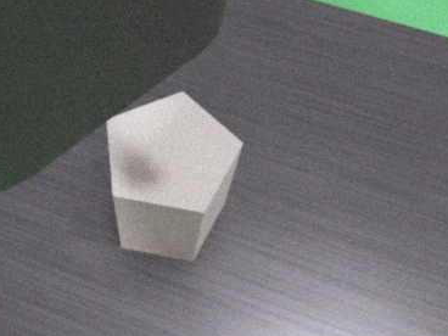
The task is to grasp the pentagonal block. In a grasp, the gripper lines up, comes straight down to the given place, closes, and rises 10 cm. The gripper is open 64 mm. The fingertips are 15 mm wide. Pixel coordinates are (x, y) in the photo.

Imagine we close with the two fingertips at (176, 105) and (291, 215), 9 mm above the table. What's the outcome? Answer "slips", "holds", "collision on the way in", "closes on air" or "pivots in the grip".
closes on air
